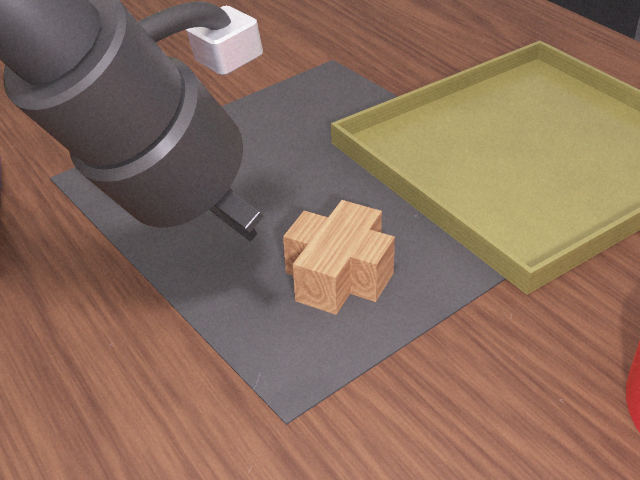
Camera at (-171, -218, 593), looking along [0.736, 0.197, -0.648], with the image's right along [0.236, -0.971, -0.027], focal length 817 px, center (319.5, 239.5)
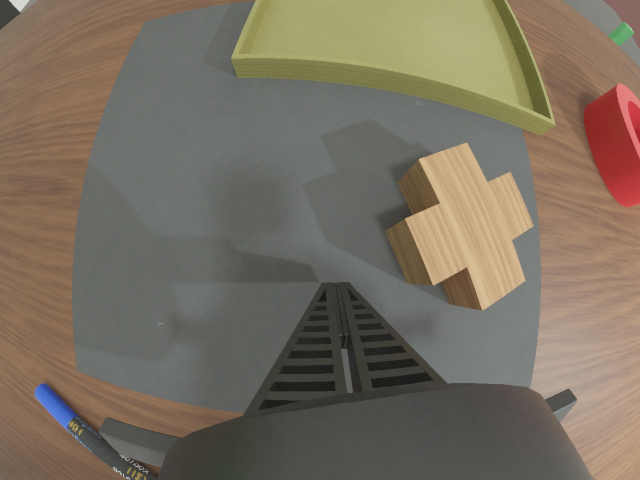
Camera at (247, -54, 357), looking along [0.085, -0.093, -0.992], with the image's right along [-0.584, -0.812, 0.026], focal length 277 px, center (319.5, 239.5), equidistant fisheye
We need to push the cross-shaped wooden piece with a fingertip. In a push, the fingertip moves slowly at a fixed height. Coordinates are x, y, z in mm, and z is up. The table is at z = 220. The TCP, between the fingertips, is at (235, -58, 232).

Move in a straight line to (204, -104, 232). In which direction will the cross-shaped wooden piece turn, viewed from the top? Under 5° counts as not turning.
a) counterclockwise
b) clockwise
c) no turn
a

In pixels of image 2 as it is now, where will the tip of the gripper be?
(447, 282)

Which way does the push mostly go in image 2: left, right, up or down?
right

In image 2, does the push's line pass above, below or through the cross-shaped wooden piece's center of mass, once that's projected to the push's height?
Below it
